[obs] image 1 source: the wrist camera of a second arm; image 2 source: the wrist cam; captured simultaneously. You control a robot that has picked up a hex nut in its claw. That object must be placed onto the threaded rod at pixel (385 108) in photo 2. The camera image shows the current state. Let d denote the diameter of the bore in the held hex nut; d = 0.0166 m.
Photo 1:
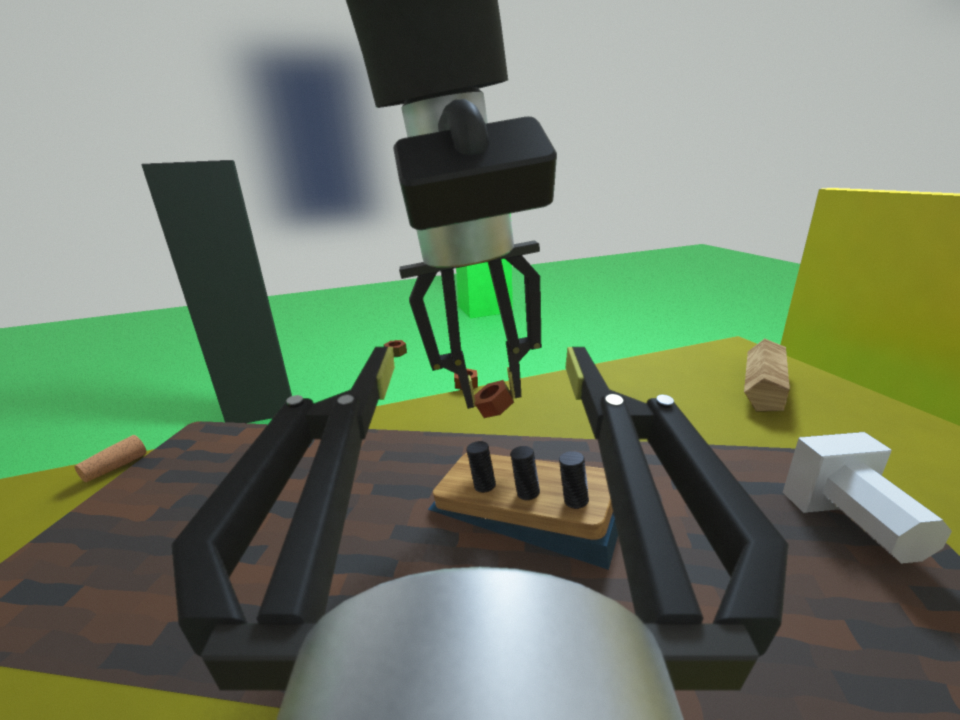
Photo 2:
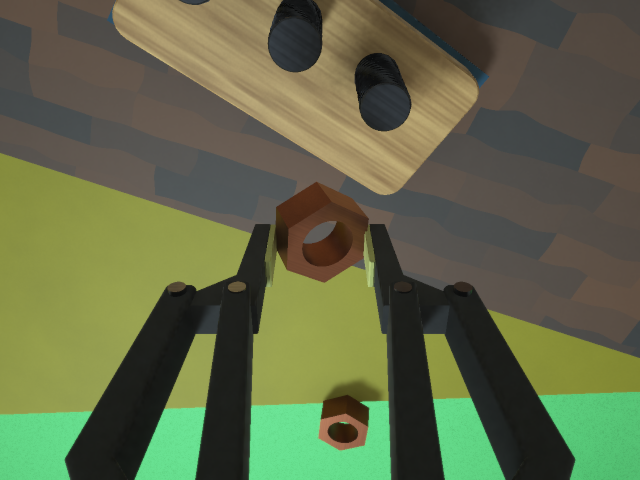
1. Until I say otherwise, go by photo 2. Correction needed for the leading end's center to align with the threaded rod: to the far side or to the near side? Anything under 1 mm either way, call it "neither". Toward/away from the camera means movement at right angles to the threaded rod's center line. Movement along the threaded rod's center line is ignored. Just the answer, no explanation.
near side
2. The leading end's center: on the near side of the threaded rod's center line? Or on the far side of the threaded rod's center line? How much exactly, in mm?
32.1 mm to the far side
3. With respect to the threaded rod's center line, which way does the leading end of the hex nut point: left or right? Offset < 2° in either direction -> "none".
left
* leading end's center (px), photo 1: [498, 405]
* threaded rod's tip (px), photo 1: [477, 446]
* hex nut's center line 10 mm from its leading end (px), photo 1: [491, 395]
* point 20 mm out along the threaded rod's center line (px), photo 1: [472, 421]
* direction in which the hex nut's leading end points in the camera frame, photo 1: [0.49, 0.80, 0.36]
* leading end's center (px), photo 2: [313, 222]
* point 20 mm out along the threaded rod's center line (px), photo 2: [393, 135]
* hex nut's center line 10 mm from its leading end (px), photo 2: [323, 238]
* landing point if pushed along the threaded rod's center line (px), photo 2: [313, 207]
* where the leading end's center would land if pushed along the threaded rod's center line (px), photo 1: [500, 416]
